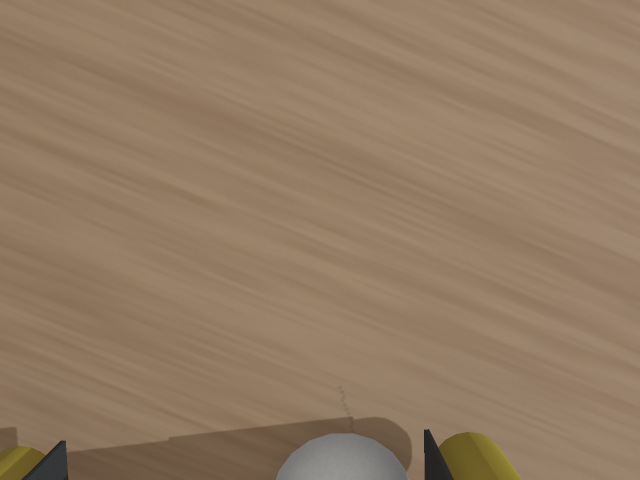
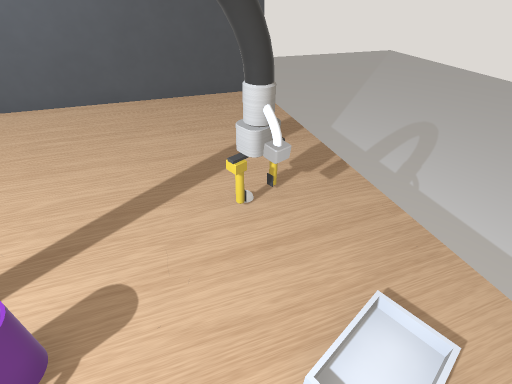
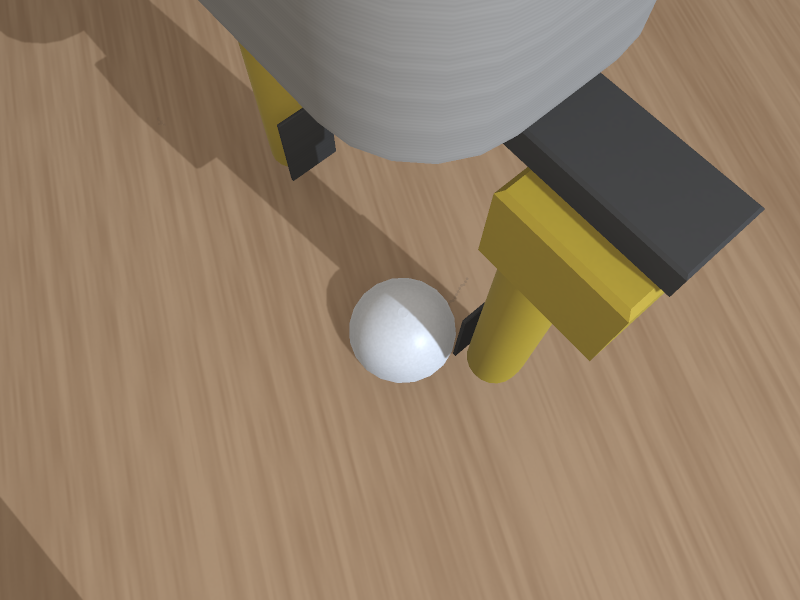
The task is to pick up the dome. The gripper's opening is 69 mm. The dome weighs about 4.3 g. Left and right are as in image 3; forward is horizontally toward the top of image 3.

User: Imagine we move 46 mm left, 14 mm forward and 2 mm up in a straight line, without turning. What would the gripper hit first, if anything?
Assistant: The dome
